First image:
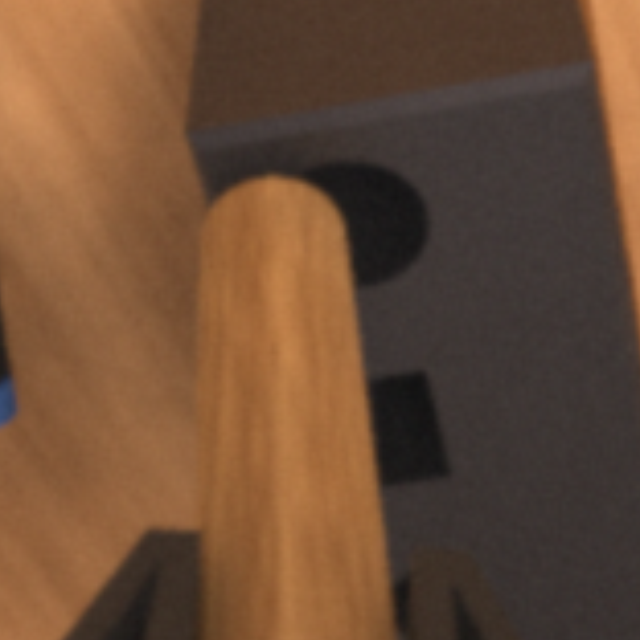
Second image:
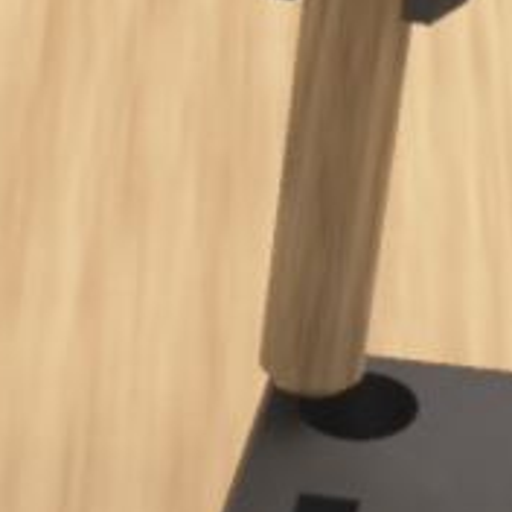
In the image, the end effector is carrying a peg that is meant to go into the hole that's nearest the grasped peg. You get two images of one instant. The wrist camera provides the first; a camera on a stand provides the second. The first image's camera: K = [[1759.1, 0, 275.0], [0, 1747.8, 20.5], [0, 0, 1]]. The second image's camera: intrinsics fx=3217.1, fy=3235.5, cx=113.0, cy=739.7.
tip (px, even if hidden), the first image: (272, 232)
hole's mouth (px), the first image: (348, 226)
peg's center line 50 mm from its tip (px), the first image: (288, 524)
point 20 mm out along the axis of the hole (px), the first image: (350, 344)
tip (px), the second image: (309, 376)
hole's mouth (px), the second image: (358, 405)
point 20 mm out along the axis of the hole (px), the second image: (361, 294)
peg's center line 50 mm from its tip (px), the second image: (349, 70)
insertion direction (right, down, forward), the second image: [0.03, 0.75, 0.66]
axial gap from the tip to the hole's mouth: 2.4 mm
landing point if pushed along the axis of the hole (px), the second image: (309, 389)
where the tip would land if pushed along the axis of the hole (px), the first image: (273, 219)

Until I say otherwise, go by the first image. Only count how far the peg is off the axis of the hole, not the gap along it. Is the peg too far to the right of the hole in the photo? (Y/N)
N

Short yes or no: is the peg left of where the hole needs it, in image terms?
Yes

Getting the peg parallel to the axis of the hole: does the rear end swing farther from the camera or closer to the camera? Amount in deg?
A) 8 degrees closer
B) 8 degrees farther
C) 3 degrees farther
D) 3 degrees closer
B

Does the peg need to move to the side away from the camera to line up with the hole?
Yes

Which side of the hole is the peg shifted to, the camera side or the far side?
The camera side, 0.9 mm.

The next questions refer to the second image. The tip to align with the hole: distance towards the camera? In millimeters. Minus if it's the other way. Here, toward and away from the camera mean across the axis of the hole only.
4.1

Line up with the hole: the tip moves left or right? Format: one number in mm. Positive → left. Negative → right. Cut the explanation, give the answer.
-7.6
